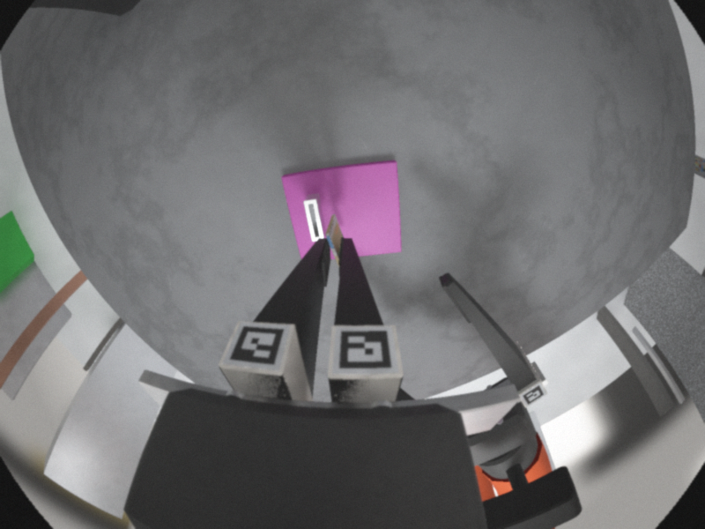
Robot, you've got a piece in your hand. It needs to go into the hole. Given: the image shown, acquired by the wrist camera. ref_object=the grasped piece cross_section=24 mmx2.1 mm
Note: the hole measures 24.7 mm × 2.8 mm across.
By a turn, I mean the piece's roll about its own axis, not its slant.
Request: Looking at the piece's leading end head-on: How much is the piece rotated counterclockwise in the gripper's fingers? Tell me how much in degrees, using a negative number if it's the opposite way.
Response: -18
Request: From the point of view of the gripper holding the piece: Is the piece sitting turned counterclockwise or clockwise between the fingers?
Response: counterclockwise
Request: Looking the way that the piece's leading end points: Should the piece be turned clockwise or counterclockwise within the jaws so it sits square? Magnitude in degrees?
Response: clockwise, 18°
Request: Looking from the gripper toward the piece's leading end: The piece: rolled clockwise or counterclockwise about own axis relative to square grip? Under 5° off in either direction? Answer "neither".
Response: counterclockwise
